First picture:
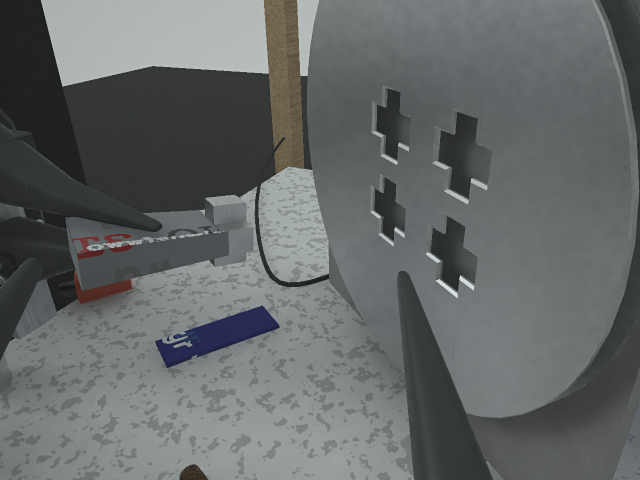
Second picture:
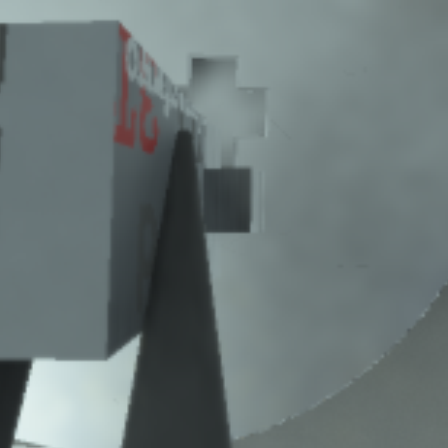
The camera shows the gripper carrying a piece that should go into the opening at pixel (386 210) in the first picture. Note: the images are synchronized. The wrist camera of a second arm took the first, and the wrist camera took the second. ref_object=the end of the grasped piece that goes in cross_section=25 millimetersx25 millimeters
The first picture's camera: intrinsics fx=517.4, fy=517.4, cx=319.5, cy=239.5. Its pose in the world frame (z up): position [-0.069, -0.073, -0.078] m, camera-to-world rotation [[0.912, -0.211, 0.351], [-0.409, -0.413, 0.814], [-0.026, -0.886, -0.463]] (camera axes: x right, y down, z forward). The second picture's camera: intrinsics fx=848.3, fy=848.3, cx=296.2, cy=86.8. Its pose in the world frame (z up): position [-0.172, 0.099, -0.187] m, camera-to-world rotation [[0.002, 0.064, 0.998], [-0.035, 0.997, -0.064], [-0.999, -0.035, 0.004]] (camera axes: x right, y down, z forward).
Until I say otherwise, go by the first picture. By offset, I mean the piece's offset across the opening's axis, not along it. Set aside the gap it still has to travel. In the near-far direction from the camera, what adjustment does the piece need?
Move it nearer the camera.
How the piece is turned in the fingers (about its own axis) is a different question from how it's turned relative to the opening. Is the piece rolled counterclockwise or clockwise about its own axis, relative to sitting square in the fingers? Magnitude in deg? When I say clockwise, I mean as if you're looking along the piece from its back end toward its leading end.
2 degrees counterclockwise
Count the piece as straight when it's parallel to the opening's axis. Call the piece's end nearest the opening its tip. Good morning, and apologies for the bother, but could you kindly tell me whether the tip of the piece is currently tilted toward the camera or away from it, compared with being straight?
Away
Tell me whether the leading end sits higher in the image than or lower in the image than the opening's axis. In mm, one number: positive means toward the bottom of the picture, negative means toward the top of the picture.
-5.2
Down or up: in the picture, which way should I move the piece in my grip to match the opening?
down
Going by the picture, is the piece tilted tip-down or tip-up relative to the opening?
tip-down
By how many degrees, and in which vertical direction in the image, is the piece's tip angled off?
4° down
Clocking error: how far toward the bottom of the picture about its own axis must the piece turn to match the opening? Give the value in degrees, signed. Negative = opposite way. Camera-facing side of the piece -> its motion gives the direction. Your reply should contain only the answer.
2
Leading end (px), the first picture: (241, 228)
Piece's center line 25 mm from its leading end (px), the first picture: (179, 236)
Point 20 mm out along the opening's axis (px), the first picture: (342, 220)
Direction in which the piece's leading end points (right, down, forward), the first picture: [0.87, -0.14, 0.48]
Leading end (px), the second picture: (192, 203)
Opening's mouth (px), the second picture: (211, 111)
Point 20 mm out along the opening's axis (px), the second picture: (202, 108)
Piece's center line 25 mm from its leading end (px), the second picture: (151, 197)
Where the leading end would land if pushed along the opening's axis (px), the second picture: (221, 186)
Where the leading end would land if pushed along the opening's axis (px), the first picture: (365, 202)
